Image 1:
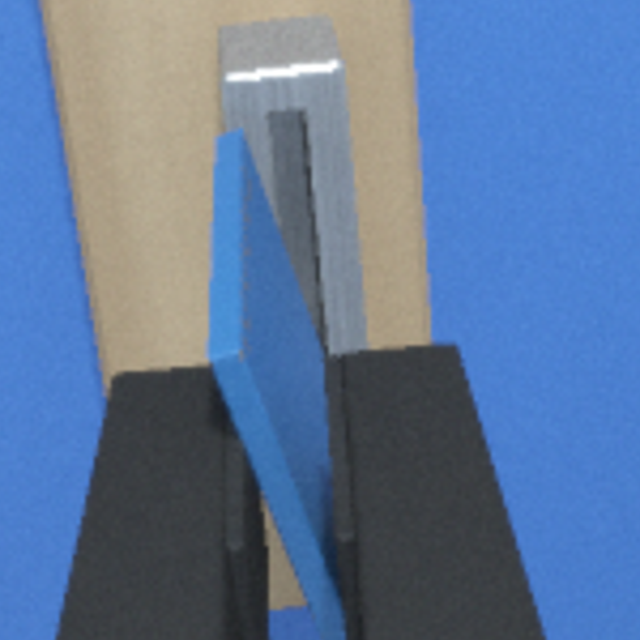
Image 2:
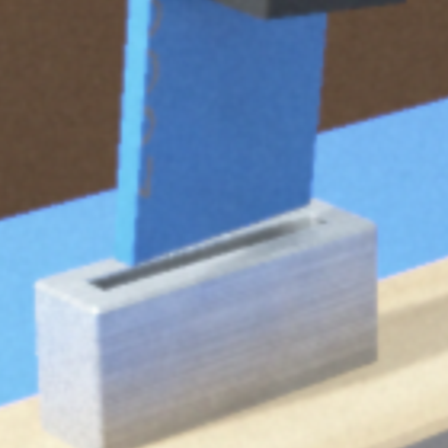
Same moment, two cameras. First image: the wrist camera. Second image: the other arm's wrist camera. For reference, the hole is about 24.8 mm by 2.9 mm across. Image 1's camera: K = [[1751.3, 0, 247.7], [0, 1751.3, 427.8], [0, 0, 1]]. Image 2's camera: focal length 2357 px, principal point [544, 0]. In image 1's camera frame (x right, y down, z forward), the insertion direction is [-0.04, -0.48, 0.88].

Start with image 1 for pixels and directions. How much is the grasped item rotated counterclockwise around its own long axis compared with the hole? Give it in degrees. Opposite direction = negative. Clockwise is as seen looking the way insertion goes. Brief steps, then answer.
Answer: Across its leading end, its midline runs from [265, 270] to [291, 263]
Matched to the hole, that would run from [264, 268] to [291, 265]
So it's rolled about 12° counterclockwise
=> +12

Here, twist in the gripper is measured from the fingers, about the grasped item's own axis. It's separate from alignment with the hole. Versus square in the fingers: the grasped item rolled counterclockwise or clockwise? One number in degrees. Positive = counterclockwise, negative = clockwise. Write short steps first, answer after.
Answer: Across its leading end, its midline runs from [265, 270] to [291, 263]
Square in the fingers, that would run from [264, 268] to [291, 265]
So it's rolled about 12° counterclockwise
=> +12

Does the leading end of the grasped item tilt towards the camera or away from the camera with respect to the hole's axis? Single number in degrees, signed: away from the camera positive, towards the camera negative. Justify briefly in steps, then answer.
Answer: If it were straight, the grasped item would be seen about 23° from end-on
It's seen about 28° from end-on
Its back end leans 28 - 23 = 5° away from the camera, so its leading end points towards the camera
=> -5

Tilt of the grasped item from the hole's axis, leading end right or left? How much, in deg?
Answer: 3° right
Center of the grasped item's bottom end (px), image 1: [278, 266]
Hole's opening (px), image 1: [301, 261]
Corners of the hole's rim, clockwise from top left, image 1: [267, 114], [305, 110], [332, 397], [298, 400]
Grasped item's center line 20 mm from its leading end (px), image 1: [282, 406]
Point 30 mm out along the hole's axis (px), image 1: [330, 445]
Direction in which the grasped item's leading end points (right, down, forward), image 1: [0.00, -0.55, 0.83]
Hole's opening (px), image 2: [211, 249]
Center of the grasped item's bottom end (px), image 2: [216, 232]
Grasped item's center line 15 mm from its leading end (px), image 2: [228, 69]
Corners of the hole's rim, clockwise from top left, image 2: [85, 280], [309, 213], [329, 221], [104, 289]
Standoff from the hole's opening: 2.4 mm
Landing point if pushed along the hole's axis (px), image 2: [217, 257]
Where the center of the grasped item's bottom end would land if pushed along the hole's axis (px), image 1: [276, 254]

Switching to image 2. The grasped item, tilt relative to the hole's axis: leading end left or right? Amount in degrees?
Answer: 5° left

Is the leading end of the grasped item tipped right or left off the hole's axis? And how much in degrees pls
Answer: 5° left
